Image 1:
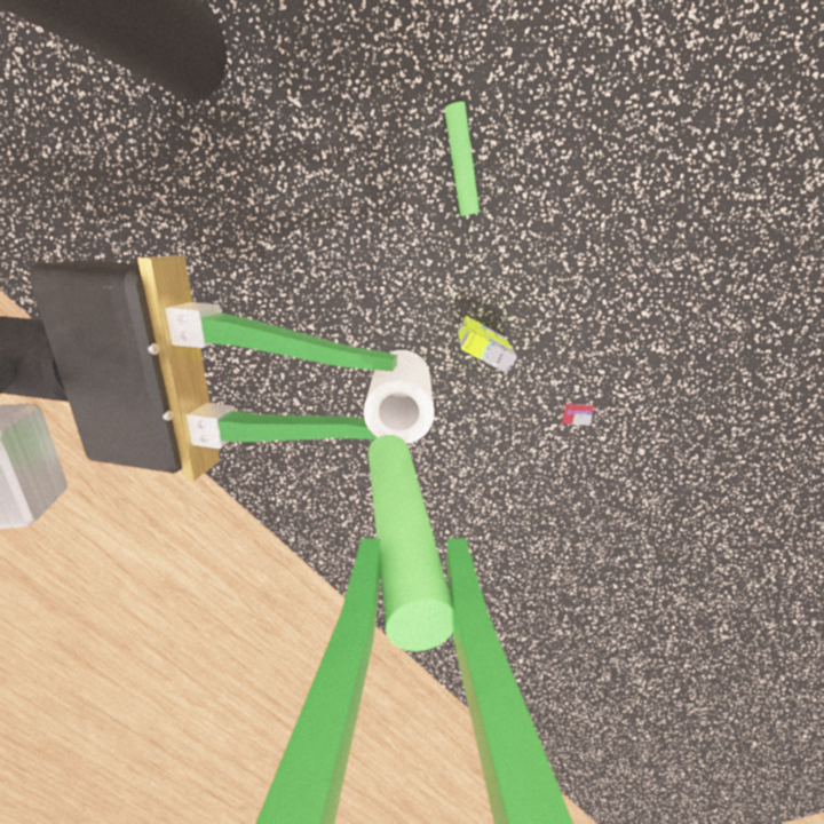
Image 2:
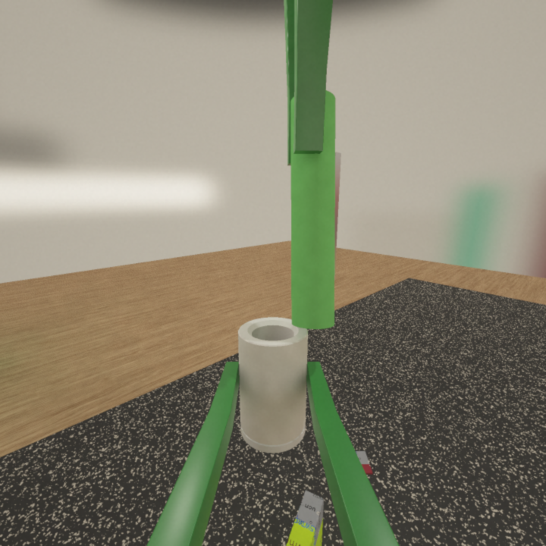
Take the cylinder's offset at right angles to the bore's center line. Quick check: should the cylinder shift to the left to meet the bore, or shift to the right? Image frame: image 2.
It should shift to the left.
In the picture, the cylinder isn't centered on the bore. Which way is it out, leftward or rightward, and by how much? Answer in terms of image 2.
Rightward, 16.5 mm
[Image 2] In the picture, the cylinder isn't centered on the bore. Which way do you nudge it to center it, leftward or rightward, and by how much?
Leftward, 16.5 mm
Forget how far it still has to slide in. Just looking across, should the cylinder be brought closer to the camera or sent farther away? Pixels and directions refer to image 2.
farther away
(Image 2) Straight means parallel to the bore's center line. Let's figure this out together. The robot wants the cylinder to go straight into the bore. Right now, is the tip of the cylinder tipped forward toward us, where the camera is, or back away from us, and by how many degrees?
Forward toward us, 8 degrees.
